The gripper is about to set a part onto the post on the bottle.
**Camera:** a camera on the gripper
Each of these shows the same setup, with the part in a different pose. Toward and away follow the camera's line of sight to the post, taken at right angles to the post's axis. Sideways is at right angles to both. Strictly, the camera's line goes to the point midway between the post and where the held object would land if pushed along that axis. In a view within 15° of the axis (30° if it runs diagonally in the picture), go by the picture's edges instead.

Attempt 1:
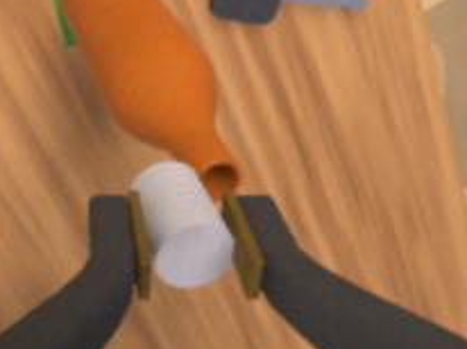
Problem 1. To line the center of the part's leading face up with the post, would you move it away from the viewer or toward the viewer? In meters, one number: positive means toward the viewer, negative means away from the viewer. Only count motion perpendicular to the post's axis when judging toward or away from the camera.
-0.009
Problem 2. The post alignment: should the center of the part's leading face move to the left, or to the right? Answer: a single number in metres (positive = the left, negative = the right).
-0.010
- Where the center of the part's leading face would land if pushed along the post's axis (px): [157, 177]
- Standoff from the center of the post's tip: 0.005 m

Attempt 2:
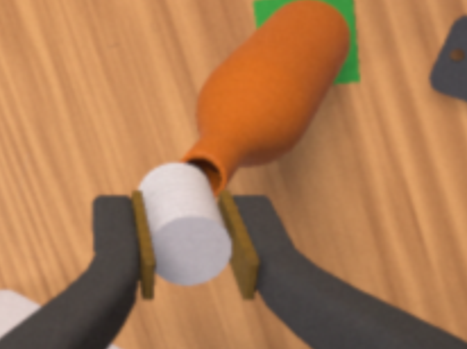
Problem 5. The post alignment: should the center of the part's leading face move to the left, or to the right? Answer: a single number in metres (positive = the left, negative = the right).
-0.002
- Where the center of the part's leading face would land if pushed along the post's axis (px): [192, 171]
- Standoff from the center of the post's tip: 0.011 m

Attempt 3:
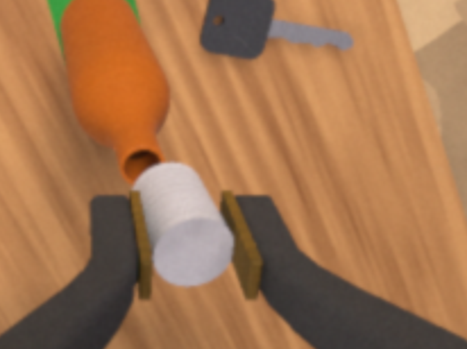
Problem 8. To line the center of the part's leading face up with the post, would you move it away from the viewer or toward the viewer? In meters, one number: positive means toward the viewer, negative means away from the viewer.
-0.007
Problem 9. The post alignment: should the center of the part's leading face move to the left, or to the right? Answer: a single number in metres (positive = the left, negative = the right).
+0.003
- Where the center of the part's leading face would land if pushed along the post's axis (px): [146, 136]
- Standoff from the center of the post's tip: 0.025 m

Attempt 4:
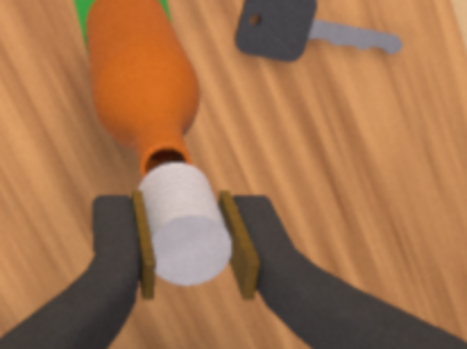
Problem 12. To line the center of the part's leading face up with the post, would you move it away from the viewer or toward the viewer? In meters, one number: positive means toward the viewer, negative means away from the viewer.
0.000
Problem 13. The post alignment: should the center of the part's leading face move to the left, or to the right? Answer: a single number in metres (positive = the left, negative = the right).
0.000
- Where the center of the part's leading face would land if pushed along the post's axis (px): [166, 168]
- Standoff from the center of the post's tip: 0.011 m
